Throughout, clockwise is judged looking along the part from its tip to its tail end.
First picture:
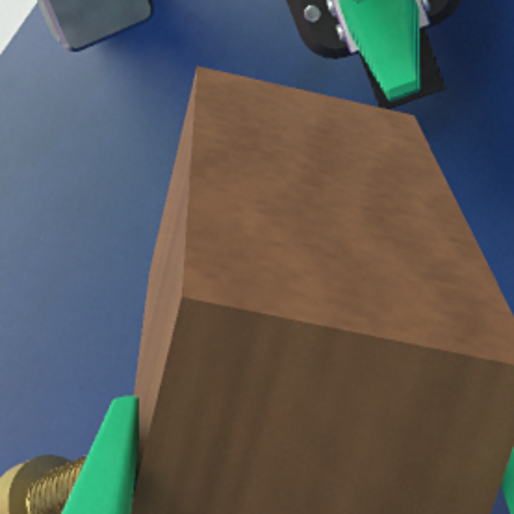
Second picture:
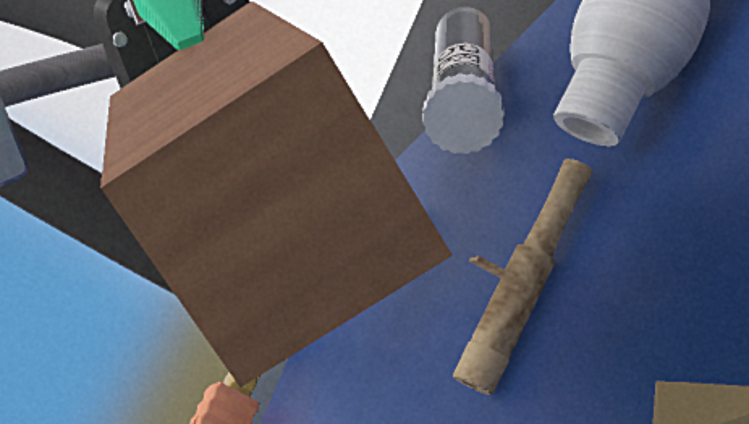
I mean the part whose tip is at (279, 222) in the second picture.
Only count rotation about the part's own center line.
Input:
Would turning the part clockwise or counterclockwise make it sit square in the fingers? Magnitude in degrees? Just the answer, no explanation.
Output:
clockwise, 12°

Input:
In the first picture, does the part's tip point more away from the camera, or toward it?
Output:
away
